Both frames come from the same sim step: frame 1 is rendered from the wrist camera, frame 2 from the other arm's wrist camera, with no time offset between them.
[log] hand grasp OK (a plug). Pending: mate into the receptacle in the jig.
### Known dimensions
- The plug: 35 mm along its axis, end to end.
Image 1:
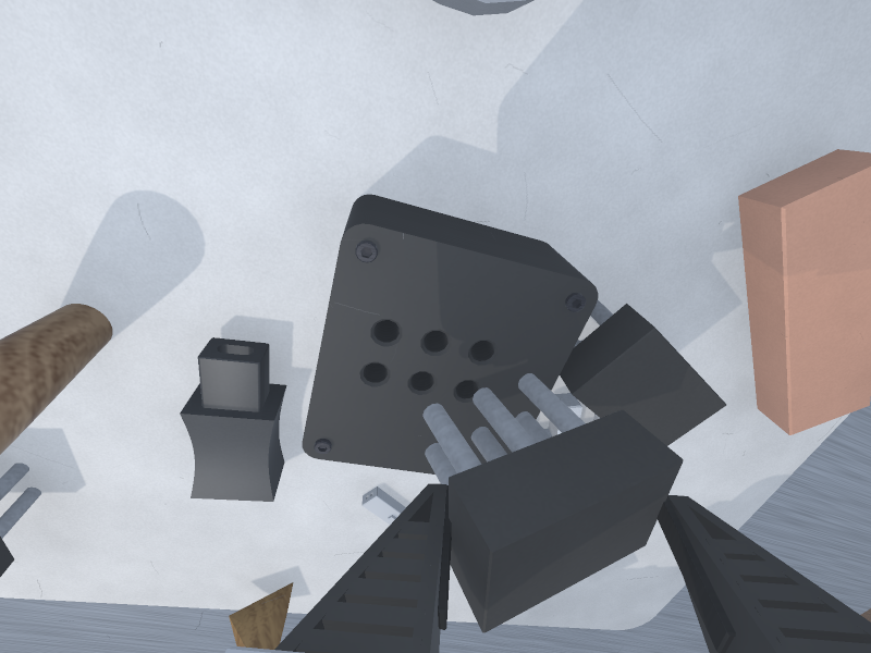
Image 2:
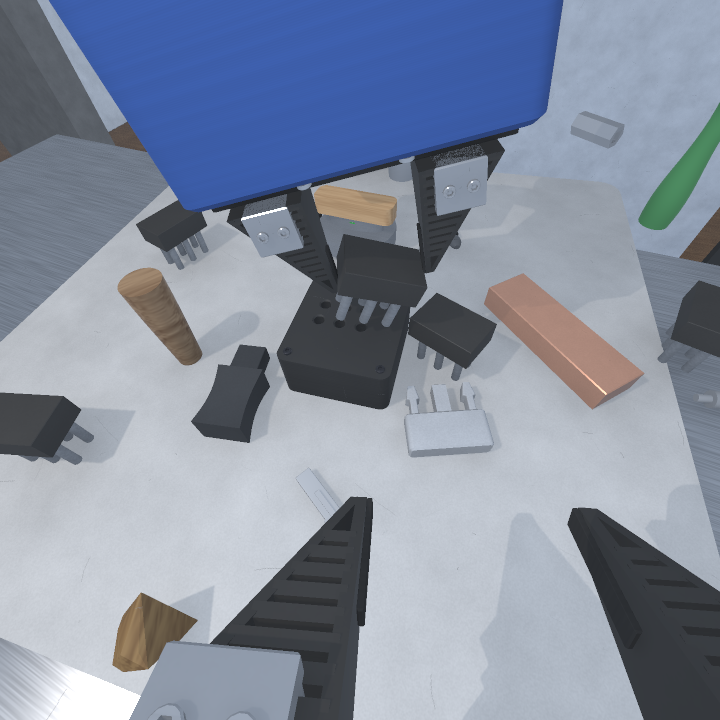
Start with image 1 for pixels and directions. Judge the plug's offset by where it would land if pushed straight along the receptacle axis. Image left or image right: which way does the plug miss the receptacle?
Image right
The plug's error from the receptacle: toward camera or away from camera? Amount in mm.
Away from camera, 10.2 mm.
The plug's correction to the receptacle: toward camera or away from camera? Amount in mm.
Toward camera, 10.2 mm.
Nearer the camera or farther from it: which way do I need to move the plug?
Nearer the camera.
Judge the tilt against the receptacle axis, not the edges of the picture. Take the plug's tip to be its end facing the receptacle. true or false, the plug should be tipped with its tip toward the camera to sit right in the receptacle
false
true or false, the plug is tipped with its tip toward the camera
true
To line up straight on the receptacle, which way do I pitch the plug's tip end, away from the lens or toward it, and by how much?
Away from the lens, 6°
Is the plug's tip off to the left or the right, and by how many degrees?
The left, 17°
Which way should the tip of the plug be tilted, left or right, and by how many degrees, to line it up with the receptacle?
Right, 17 degrees
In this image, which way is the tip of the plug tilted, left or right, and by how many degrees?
Left, 17 degrees
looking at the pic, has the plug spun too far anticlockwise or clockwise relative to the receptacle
anticlockwise
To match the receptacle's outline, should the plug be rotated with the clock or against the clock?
with
